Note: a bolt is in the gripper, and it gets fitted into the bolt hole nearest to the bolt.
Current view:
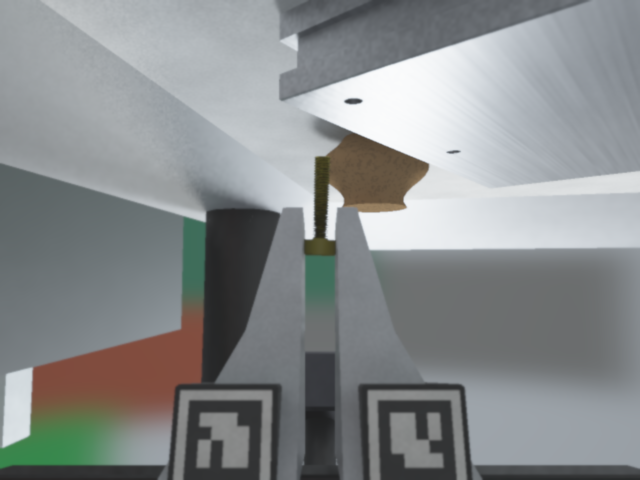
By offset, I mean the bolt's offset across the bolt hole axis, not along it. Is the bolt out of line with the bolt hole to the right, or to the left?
left
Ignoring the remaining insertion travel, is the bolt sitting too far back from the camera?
Yes.
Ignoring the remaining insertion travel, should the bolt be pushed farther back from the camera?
No.
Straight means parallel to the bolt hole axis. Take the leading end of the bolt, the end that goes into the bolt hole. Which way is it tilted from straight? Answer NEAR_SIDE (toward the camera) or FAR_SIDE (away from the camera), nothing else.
NEAR_SIDE
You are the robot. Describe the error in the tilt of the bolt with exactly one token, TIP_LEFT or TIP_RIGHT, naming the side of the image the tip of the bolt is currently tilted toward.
TIP_RIGHT
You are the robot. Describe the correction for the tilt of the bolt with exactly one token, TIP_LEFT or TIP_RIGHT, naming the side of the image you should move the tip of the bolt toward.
TIP_LEFT
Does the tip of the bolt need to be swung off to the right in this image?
No.
